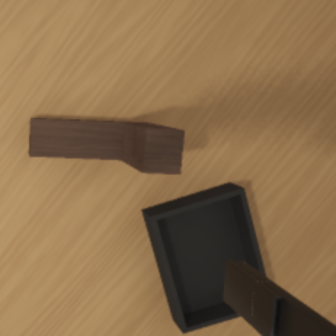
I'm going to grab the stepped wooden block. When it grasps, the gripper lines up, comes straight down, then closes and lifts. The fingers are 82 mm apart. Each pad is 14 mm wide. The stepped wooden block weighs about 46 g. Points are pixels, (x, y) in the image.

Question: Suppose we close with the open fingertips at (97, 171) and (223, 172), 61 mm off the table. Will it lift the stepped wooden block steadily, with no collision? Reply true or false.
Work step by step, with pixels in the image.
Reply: Way in: clear.
The fingers overlap it by 7 mm from their tips.
Width at the pads: 24 mm
Once gripped, the pads press on it head-on.
Weight: about 46 g
Center of mass: (117, 142), 22 mm horizontally from the middle of where it's gripped
The pads can hold that.
Answer: true
